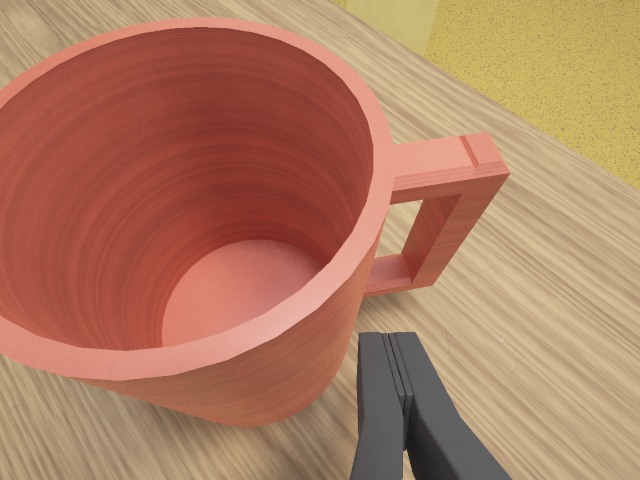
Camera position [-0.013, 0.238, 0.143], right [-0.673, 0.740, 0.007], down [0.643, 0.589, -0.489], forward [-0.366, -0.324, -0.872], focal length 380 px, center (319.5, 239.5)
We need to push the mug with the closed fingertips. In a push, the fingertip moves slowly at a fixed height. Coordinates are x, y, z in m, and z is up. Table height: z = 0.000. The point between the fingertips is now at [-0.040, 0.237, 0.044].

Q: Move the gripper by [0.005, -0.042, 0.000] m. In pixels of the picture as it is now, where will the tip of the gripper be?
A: [258, 272]

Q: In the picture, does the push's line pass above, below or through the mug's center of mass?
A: Through it

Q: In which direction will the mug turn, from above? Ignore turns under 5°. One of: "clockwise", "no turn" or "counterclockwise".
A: no turn

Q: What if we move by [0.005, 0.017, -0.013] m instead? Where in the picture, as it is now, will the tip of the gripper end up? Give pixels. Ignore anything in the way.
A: [416, 425]

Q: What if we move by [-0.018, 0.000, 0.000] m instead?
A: [425, 308]

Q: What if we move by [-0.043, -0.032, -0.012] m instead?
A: [381, 211]
